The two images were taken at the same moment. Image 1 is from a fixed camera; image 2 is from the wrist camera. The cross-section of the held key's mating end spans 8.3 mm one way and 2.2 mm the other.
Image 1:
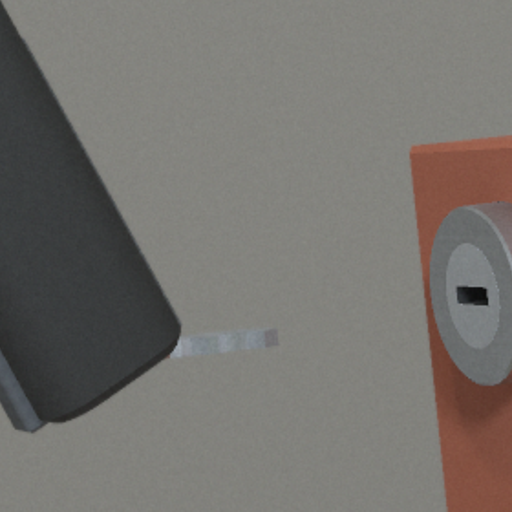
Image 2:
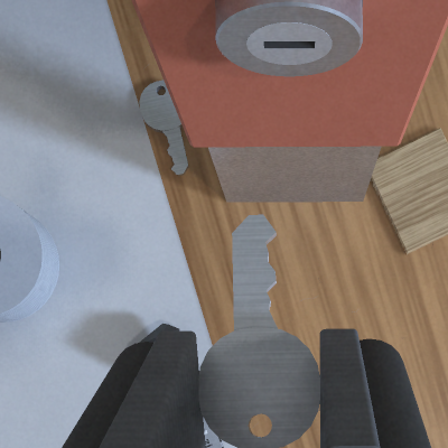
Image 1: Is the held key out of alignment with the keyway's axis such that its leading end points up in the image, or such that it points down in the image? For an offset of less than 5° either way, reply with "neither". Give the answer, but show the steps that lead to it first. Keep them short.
Leading end at [274, 336]
10 mm back along its center line: [206, 344]
If it were straight, that would be at [205, 346]
The difference has a component of 2.1 px up in the image
At about 7.78 px/mm, that's 2.1 / 7.78 = 0.3 mm
Its back end leans asin(0.3 / 10) = 2° that way, so its leading end points down in the image
Final answer: neither
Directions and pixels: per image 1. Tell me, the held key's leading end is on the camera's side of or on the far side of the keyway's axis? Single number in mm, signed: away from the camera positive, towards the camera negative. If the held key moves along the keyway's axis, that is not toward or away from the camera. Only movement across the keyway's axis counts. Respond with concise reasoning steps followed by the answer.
Image 1: leading end at [274, 336], keyway at [472, 295]
Image 2: leading end at [256, 216], keyway at [289, 44]
Let g be the gap along the axis, d the offset away from image 1's camera, and s the offset downward in image 1
s ≈ 1.6 mm
In image 1 it looks 27.1 mm out along the axis: 0.87 g + 0.5 d = 27.1
In image 2 it looks -5.9 mm across the axis (right is positive): -0.99 d + 0.11 s = -5.9
Solving: g = 27.6 mm, d = 6.1 mm
Final answer: 6.1
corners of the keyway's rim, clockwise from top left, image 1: [455, 285], [487, 287], [489, 305], [457, 303]
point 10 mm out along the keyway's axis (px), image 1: [408, 304]
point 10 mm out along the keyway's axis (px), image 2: [290, 105]
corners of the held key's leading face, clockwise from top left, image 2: [248, 214], [263, 214], [264, 218], [249, 218]
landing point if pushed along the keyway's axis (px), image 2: [254, 51]
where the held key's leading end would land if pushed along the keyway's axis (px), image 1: [452, 310]
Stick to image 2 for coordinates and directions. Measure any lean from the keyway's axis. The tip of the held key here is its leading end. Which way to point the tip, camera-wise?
Toward the camera.
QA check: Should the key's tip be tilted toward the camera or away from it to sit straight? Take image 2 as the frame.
The tip should be tilted 2° toward the camera.
